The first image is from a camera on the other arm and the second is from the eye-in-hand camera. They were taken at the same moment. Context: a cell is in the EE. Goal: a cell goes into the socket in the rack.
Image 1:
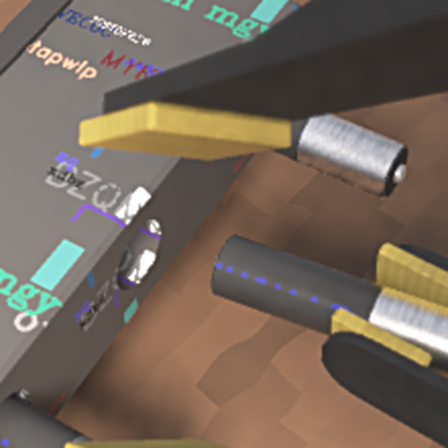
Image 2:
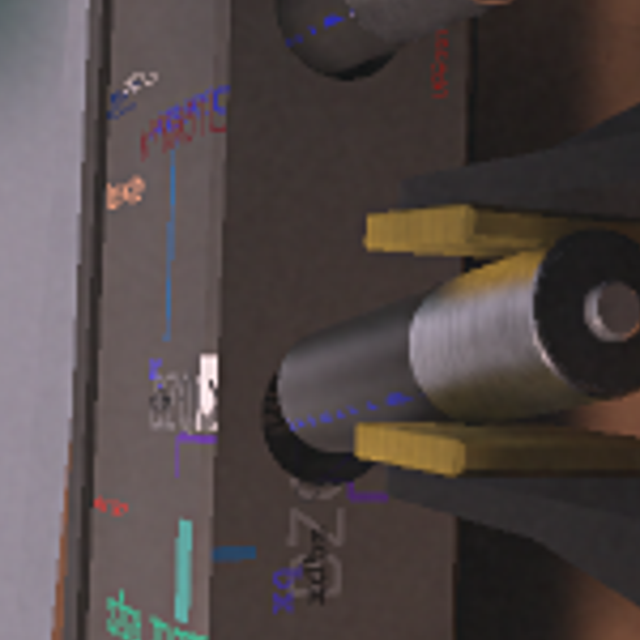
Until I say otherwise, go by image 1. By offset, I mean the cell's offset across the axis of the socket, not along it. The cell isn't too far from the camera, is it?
No, it isn't.

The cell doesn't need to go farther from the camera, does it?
Yes, it does.

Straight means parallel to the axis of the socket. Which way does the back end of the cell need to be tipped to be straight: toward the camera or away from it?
The back end needs to be tipped toward the camera.

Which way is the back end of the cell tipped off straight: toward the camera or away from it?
The back end is tipped away from the camera.

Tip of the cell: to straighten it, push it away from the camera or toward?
Away

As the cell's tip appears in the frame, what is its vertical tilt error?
Tip tilted down

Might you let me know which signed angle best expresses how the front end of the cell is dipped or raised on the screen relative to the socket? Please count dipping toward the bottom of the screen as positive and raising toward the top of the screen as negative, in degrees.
+6°

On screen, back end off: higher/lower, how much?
Higher, 6°

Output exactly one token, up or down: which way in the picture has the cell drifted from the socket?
up

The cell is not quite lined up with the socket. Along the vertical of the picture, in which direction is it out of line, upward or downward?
Upward
